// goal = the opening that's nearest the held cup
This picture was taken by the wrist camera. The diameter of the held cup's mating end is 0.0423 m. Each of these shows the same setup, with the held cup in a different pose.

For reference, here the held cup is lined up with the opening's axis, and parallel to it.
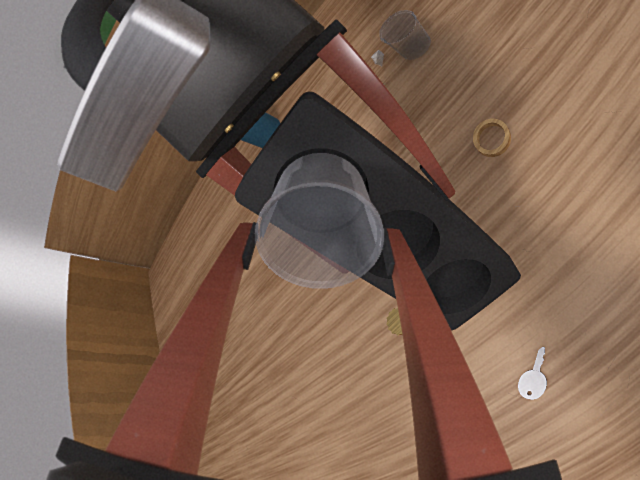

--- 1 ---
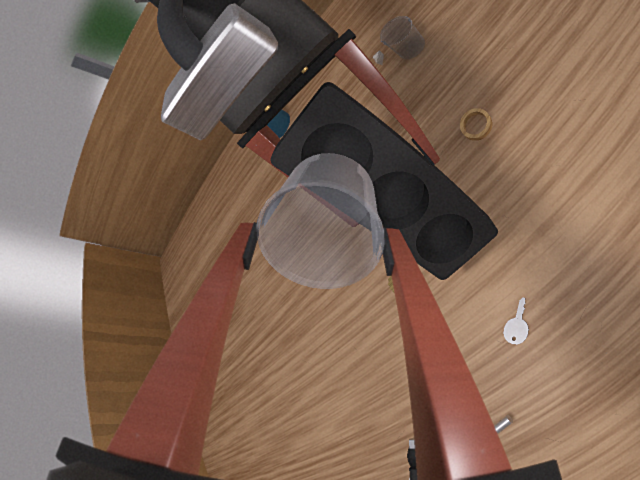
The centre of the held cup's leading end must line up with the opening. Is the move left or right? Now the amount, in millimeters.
right, 4.5 mm
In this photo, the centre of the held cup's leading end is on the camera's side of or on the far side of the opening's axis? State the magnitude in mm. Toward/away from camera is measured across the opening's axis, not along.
camera's side, 4.7 mm
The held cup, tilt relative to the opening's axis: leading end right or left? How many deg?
right, 7°
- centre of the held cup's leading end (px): (330, 194)
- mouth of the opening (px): (337, 157)
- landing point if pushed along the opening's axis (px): (329, 151)
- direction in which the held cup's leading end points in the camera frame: [0.15, -0.56, 0.82]

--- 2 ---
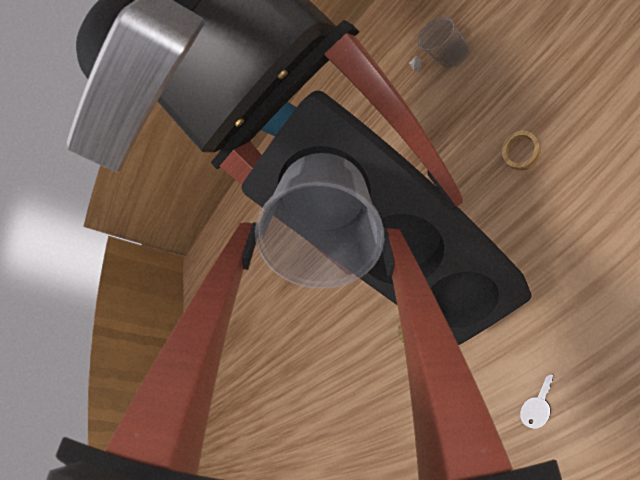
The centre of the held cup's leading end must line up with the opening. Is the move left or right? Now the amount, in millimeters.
left, 0.4 mm
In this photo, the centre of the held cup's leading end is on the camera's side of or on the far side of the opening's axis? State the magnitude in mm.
0.0 mm
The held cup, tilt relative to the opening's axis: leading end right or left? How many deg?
left, 8°
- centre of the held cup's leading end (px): (322, 194)
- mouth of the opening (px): (323, 191)
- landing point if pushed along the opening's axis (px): (324, 191)
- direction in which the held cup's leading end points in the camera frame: [0.06, -0.56, 0.83]

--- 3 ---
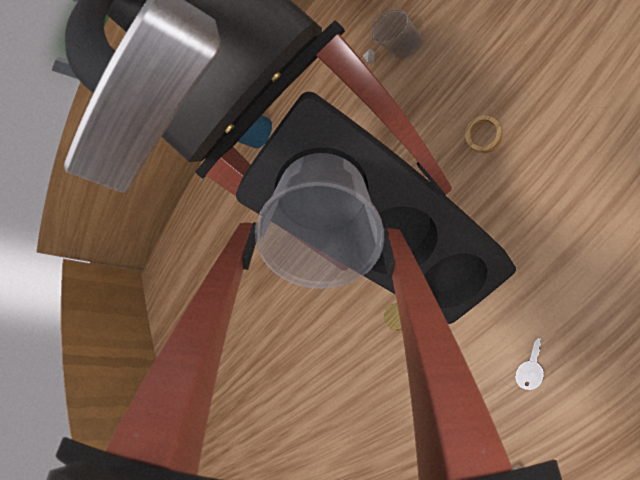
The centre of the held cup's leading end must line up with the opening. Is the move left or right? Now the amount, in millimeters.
left, 0.2 mm
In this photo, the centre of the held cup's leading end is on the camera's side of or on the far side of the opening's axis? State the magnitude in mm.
camera's side, 0.4 mm
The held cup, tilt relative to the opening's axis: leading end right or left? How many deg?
right, 3°
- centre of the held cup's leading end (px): (322, 194)
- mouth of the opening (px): (321, 191)
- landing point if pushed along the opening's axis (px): (322, 190)
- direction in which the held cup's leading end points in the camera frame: [0.05, -0.56, 0.83]

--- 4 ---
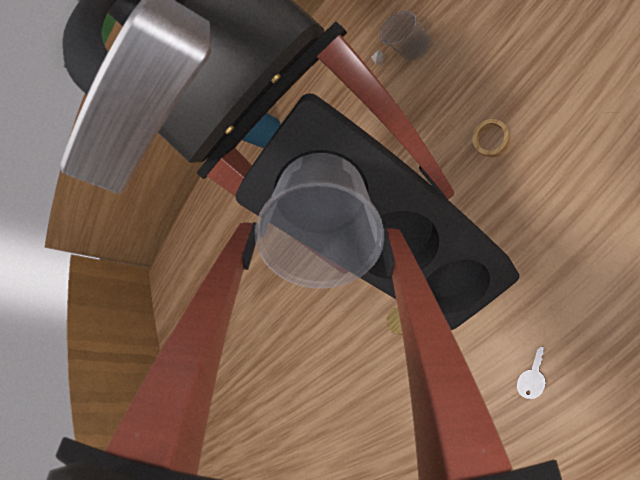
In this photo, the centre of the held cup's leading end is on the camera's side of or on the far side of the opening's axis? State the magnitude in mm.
camera's side, 1.1 mm
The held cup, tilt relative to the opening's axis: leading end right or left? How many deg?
0°
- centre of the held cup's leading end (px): (321, 193)
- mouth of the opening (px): (321, 194)
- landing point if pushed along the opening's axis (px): (321, 192)
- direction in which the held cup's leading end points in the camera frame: [0.04, -0.56, 0.83]
